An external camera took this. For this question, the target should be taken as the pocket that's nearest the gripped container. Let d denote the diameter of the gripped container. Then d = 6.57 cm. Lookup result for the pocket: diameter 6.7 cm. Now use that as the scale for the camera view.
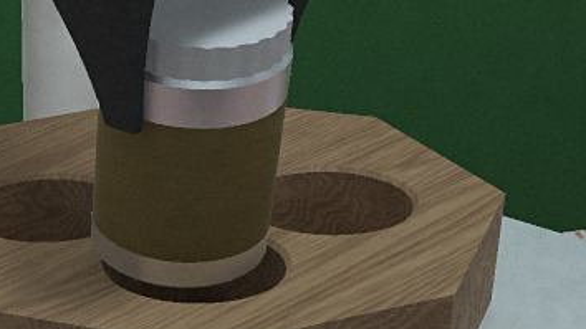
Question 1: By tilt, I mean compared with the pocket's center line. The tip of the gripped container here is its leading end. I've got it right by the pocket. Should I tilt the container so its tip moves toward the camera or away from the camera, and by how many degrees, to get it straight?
Tip toward the camera, 8°

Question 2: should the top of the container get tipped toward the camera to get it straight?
no

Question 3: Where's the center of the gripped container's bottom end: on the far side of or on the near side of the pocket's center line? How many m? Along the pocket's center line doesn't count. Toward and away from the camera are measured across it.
0.002 m to the far side
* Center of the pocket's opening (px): [196, 261]
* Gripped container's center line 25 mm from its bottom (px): [183, 185]
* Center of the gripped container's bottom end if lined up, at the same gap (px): [196, 244]
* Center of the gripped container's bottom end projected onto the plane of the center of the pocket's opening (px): [177, 259]
